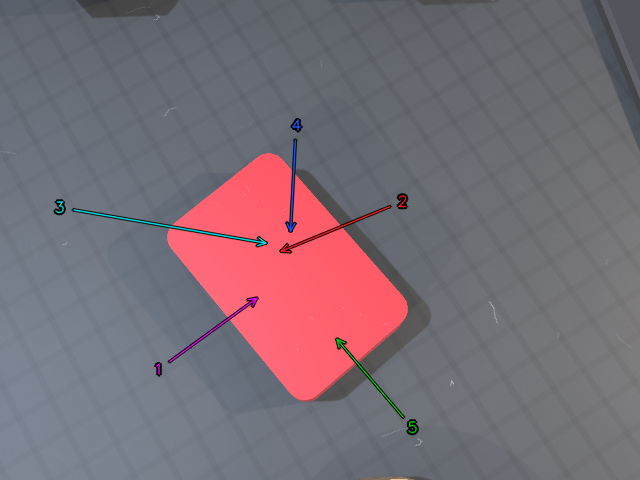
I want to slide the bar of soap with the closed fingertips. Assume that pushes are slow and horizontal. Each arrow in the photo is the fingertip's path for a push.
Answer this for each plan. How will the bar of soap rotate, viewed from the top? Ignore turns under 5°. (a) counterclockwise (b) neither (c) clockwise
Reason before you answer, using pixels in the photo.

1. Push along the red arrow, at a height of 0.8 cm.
Center of mass: (287, 278)
Path: (390, 206) to (281, 251)
Looking along the push, its line passes 1.1 cm right of the center of mass.
Pushing on the right turns it counterclockwise.
Answer: a
